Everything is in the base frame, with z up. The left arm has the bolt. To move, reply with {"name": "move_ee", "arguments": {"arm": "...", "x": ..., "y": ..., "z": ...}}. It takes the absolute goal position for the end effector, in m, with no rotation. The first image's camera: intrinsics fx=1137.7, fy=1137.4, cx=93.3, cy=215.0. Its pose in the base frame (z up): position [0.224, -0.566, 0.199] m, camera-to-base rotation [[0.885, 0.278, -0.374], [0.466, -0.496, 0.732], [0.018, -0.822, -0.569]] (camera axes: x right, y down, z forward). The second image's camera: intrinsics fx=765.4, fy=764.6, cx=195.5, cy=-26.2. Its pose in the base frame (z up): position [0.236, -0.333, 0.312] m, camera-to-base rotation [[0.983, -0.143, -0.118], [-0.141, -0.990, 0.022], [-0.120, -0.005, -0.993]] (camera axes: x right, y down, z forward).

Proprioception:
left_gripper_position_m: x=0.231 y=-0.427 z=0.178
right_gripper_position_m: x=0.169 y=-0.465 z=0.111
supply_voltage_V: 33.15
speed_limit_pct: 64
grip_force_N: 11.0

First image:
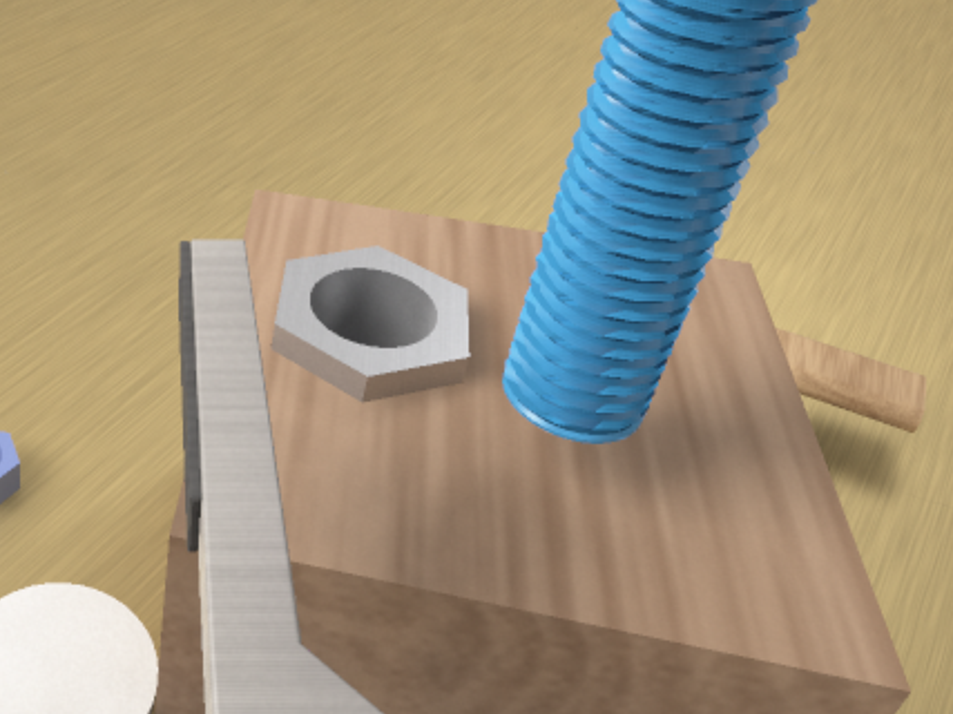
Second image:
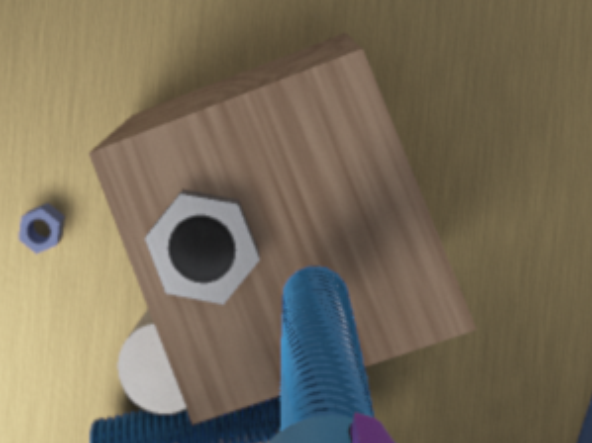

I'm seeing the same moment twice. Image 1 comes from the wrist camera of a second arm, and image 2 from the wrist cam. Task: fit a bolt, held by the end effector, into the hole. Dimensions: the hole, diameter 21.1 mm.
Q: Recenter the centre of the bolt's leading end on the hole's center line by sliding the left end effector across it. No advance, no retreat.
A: {"name": "move_ee", "arguments": {"arm": "left", "x": 0.199, "y": -0.412, "z": 0.178}}

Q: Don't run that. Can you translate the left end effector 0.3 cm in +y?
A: {"name": "move_ee", "arguments": {"arm": "left", "x": 0.231, "y": -0.424, "z": 0.178}}
